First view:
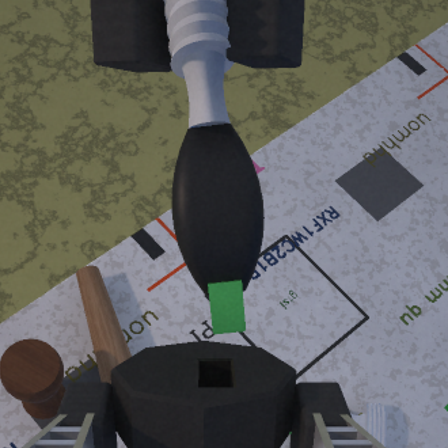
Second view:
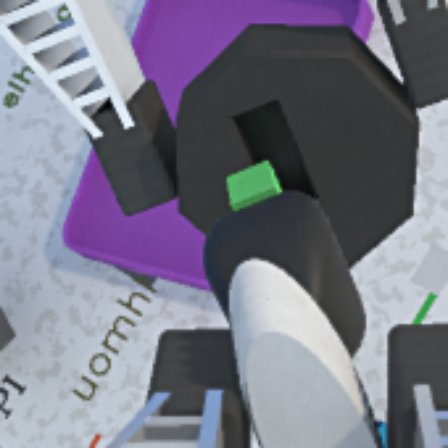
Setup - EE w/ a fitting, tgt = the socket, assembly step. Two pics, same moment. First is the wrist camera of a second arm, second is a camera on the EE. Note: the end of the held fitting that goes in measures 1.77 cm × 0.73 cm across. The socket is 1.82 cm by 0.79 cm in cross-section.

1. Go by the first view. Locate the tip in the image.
(228, 324)

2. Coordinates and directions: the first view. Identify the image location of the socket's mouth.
(215, 371)

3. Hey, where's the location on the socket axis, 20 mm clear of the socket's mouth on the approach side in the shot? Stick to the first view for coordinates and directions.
(216, 287)

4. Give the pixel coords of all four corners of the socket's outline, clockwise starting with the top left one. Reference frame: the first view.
(198, 359), (230, 359), (234, 386), (198, 386)

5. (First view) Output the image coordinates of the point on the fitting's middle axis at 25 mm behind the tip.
(217, 214)

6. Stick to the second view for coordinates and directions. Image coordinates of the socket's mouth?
(274, 159)

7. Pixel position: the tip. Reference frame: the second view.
(267, 212)

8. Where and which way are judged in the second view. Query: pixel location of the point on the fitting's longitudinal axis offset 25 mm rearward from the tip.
(284, 284)

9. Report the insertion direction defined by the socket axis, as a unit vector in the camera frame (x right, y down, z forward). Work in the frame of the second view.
[0.00, -0.50, 0.86]

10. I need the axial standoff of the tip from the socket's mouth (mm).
10.1 mm

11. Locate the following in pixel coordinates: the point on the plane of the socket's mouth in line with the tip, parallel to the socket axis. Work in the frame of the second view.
(268, 188)

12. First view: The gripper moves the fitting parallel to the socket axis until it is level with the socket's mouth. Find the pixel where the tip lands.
(227, 365)

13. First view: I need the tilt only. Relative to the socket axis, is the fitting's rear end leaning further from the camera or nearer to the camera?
Further

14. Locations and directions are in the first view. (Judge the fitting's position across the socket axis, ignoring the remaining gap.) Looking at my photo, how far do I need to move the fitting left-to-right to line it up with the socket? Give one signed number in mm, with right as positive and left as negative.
-2.9 mm

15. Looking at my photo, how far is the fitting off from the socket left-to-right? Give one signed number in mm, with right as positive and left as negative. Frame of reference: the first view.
+2.9 mm

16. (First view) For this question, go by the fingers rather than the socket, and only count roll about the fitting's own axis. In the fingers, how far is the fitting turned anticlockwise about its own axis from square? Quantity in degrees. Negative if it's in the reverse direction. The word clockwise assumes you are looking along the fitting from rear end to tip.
20

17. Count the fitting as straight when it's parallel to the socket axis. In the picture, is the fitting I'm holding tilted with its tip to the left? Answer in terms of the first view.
No

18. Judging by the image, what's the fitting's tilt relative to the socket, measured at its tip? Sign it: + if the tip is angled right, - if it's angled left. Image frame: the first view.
6°

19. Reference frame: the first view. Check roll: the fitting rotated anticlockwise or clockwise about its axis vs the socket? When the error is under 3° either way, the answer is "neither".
neither

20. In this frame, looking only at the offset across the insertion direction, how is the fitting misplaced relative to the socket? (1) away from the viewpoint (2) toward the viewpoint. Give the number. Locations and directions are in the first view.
1

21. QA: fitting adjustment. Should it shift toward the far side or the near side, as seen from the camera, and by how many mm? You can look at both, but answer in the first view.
Near side, 4.6 mm

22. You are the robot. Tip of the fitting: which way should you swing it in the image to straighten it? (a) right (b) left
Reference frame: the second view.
a

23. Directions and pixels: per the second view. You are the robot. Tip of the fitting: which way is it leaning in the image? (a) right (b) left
b
